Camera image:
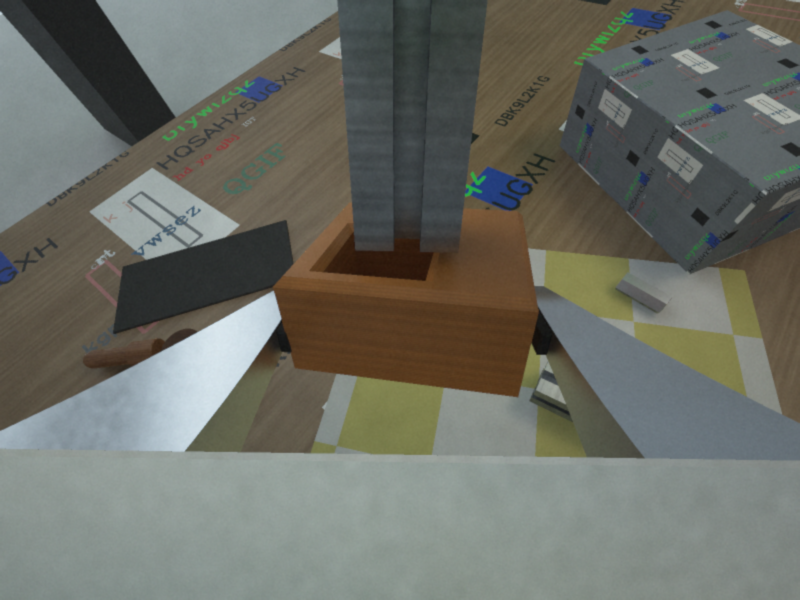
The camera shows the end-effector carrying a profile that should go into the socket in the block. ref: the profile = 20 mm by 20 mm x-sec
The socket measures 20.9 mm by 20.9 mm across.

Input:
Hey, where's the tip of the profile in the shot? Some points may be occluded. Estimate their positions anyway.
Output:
[407, 229]

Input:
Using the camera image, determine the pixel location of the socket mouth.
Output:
[383, 247]

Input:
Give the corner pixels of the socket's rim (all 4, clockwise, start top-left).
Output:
[352, 225], [438, 231], [424, 276], [319, 267]

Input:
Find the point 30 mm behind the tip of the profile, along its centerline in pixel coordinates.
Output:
[411, 62]

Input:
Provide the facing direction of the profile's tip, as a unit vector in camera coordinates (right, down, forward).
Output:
[-0.02, 0.80, 0.60]

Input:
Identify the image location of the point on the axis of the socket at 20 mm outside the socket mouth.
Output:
[378, 148]

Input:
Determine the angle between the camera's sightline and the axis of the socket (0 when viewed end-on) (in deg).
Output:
64°

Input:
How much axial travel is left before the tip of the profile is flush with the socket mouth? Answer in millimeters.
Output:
3.0 mm

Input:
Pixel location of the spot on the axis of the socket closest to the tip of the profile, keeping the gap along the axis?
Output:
[383, 235]

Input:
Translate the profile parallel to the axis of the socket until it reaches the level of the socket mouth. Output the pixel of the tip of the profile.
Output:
[407, 242]

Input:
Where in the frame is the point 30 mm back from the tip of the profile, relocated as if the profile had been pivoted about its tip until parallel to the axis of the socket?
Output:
[404, 61]

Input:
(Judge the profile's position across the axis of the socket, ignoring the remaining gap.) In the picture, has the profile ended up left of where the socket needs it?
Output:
No

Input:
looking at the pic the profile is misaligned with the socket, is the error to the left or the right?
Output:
to the right

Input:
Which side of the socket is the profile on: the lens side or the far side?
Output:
the far side

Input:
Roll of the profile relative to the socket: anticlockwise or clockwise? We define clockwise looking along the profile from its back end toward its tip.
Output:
Anticlockwise

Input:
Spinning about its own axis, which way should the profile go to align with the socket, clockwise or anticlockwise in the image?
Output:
It should go clockwise.

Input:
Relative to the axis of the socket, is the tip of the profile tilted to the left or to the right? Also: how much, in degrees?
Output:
Left, 2°
